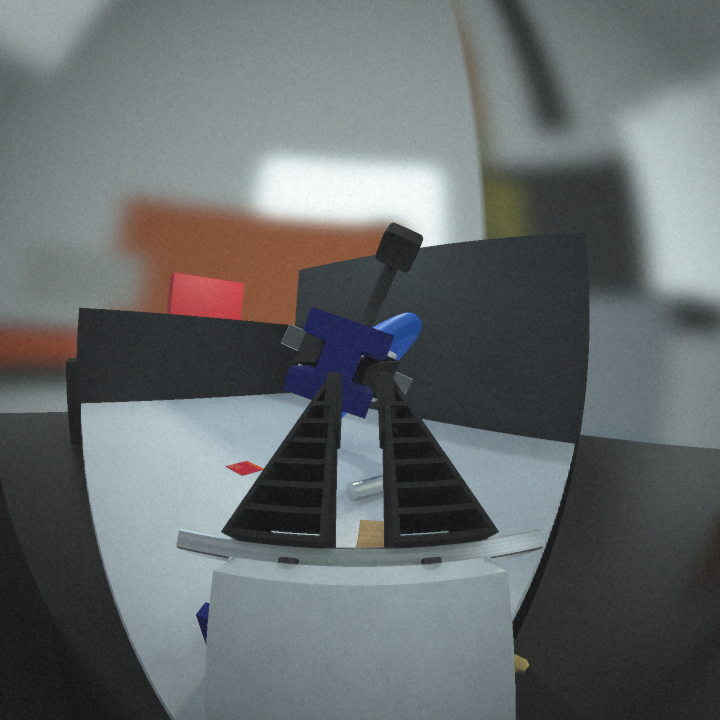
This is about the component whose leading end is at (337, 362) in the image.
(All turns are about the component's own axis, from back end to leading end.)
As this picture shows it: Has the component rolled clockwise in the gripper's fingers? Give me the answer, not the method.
no

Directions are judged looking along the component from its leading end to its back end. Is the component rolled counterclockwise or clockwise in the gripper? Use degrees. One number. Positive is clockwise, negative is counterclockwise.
-5
